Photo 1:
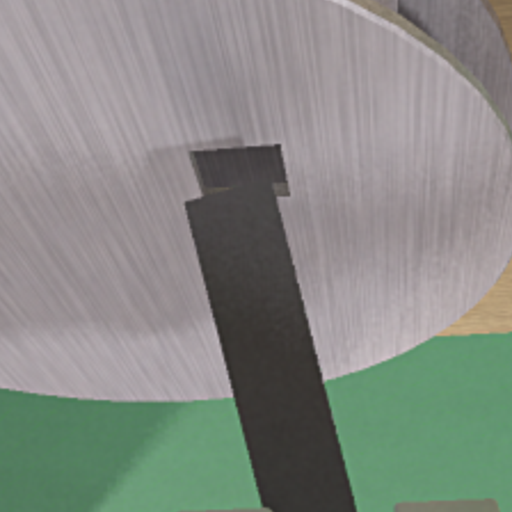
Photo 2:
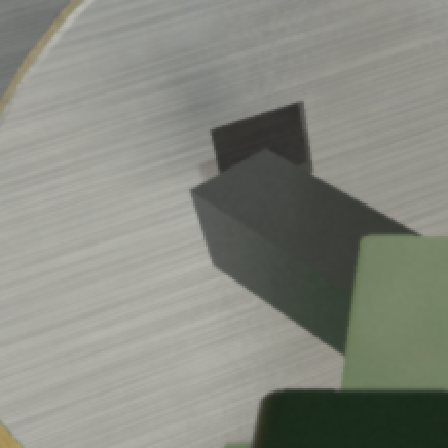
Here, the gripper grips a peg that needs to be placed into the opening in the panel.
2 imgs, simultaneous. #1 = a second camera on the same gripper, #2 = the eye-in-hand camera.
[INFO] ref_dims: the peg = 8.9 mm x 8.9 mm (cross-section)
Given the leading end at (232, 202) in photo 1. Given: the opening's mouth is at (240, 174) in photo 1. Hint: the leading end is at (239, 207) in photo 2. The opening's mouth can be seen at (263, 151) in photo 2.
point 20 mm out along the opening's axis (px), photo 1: (241, 344)
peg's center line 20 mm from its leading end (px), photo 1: (281, 391)
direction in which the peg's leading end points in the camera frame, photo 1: [-0.25, -0.97, 0.01]
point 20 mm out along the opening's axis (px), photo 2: (338, 282)
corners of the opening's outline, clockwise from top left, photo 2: (209, 129), (303, 99), (313, 172), (225, 202)
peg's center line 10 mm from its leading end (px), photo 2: (298, 244)
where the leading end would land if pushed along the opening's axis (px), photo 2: (218, 167)
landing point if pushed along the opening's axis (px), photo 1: (232, 148)
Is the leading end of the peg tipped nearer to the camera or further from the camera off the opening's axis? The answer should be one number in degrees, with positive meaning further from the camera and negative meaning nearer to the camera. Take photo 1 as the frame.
-15
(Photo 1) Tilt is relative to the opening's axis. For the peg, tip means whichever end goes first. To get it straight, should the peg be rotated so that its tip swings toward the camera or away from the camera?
Away from the camera
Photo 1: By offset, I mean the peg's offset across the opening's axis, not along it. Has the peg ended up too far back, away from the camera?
No
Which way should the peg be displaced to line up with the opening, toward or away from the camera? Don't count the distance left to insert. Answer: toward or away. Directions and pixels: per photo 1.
away
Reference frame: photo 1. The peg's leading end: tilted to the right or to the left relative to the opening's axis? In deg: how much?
left, 14 deg
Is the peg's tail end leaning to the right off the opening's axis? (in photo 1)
yes
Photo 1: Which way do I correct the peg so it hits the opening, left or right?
right
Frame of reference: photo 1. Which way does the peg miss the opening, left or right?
left
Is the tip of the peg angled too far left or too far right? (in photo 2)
Too far left
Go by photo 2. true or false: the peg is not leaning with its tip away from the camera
false
